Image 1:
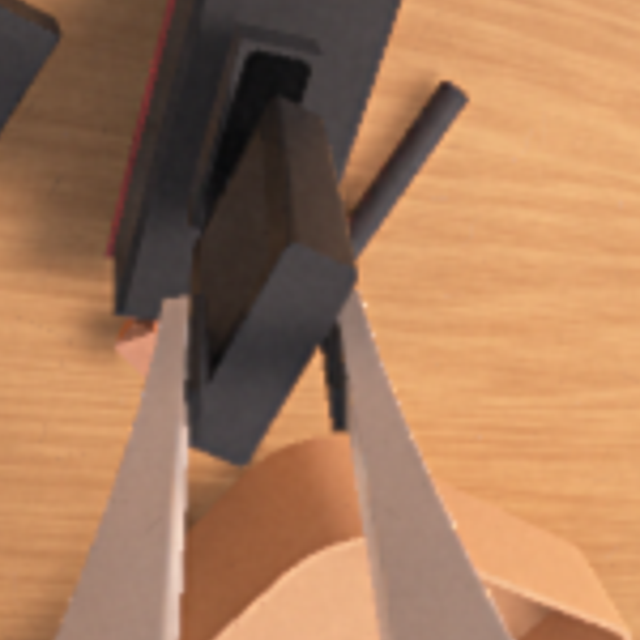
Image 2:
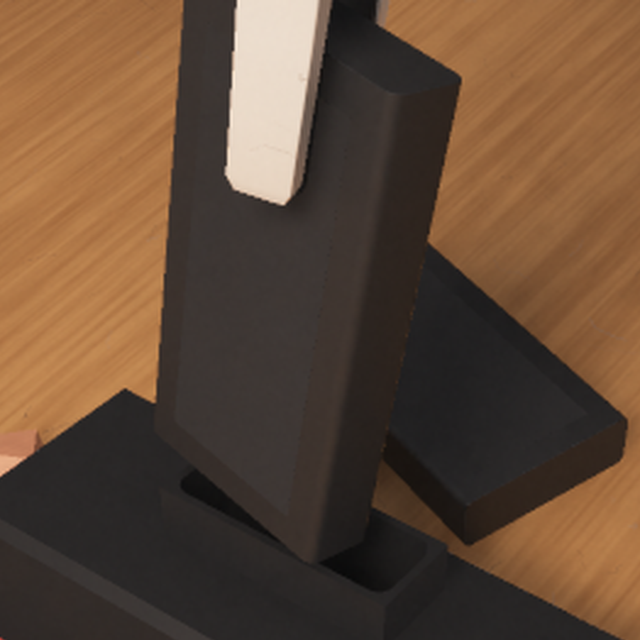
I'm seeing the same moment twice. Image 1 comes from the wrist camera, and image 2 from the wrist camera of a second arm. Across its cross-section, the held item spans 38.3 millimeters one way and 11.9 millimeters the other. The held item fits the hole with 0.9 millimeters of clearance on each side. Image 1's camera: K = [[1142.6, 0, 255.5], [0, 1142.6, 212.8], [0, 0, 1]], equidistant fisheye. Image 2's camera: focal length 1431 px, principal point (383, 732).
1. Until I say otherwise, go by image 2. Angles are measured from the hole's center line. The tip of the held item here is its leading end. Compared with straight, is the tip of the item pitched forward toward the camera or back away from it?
The tip is pitched forward toward the camera.
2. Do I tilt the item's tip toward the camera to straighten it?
No.
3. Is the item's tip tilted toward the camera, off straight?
Yes.
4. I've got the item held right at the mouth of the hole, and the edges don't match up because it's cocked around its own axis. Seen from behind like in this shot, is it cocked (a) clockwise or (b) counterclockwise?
a
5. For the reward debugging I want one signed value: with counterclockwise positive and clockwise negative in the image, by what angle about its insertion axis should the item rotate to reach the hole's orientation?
12°
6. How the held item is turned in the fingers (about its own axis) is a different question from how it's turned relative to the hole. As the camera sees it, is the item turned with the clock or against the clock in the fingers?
with
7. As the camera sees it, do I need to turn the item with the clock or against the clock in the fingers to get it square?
against
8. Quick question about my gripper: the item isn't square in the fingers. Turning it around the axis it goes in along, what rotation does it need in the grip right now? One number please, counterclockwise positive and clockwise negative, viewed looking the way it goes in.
29°
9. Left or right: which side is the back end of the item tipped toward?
Right
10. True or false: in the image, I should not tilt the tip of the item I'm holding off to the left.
True
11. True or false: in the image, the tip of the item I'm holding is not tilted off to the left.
False
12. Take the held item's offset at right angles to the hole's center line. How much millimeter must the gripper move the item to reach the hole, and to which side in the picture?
6.8 mm to the right
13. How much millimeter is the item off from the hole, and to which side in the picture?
6.8 mm to the left
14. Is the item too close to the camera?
No.
